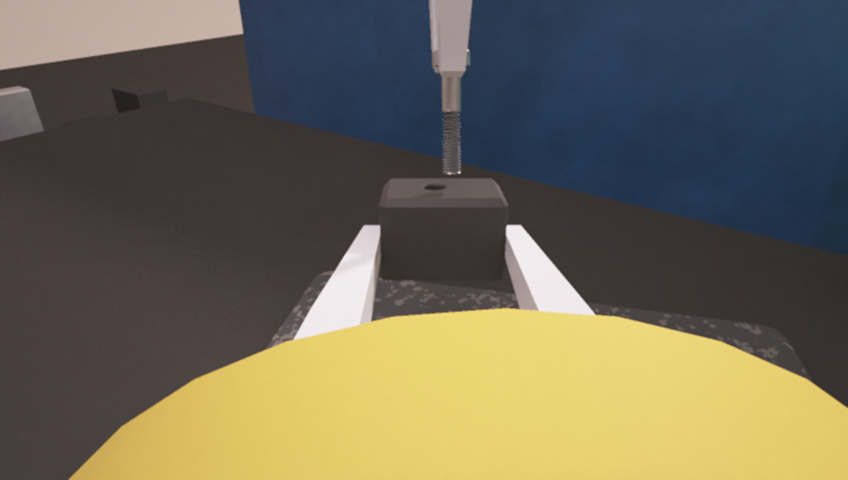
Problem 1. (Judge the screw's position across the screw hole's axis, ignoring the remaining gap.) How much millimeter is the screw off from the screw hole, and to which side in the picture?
4.6 mm to the right

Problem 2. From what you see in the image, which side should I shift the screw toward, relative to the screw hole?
The left

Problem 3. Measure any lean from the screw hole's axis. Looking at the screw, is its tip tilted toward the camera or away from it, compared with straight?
toward

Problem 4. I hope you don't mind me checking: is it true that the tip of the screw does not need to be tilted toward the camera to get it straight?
Yes

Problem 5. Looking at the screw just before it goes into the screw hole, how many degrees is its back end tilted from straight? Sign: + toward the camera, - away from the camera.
-7°

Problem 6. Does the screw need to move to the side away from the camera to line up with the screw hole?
Yes

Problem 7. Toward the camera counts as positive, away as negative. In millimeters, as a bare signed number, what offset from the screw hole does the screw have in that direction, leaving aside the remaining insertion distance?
1.5

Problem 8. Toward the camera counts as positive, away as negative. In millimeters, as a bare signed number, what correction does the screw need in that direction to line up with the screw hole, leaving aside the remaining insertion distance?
-1.5
